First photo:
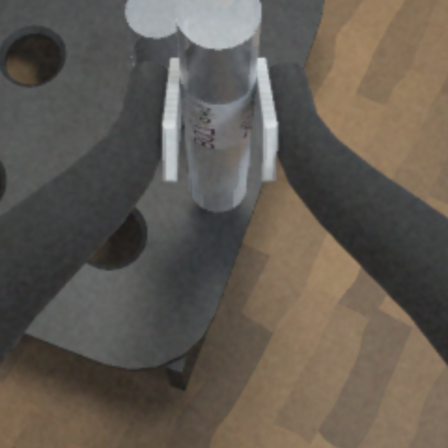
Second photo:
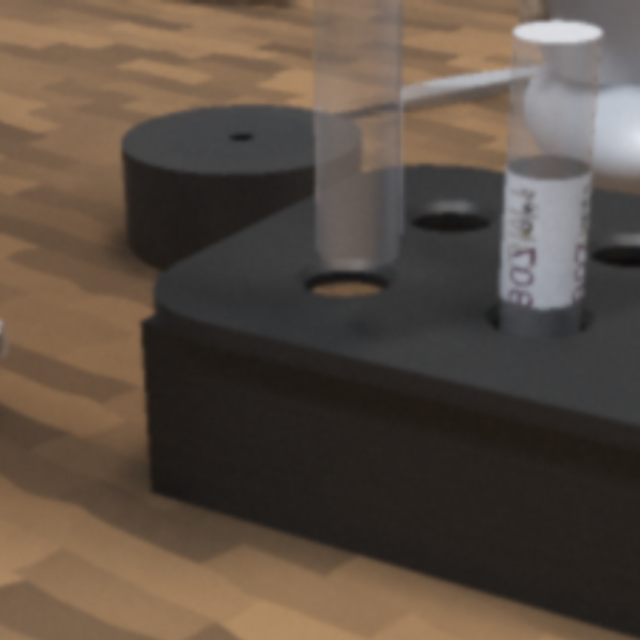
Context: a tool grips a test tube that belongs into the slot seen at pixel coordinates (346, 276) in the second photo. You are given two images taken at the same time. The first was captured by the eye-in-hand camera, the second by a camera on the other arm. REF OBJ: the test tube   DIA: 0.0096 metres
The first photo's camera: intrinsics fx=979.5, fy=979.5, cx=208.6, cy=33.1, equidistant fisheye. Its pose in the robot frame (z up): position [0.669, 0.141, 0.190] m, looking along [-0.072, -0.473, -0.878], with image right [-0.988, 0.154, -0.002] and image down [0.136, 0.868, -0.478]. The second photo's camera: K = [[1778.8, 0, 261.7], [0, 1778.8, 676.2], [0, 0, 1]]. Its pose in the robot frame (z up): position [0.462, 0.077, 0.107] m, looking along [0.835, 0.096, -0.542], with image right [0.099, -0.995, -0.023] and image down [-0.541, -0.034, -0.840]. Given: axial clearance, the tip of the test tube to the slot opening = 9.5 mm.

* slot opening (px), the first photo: x=109, y=233
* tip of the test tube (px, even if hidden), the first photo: x=218, y=186
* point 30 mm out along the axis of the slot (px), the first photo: x=90, y=173
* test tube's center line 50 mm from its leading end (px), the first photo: x=218, y=50
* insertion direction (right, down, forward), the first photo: [0.00, 0.48, 0.88]
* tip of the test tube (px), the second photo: x=359, y=256
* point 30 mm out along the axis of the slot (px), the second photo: x=347, y=31
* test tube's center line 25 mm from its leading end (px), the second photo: x=357, y=30
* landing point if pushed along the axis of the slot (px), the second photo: x=358, y=334
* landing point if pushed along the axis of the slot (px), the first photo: x=217, y=204
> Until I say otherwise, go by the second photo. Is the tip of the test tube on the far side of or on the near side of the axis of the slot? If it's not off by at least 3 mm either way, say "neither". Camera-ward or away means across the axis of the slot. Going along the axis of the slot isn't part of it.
near side
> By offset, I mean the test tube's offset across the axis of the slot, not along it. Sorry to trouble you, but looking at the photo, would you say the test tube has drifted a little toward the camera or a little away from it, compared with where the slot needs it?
toward
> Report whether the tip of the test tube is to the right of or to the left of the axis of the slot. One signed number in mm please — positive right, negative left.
1.5
